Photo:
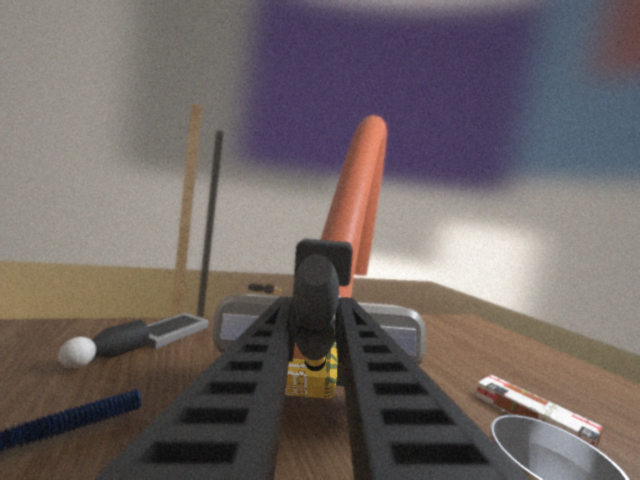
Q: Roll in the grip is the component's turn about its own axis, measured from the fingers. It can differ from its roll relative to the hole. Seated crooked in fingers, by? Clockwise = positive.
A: +3°
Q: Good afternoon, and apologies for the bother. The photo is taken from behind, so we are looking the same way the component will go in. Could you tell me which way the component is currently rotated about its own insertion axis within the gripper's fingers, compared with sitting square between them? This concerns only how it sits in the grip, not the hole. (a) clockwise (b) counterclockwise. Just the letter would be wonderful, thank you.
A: a
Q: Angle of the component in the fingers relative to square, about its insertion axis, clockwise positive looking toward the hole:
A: +3°
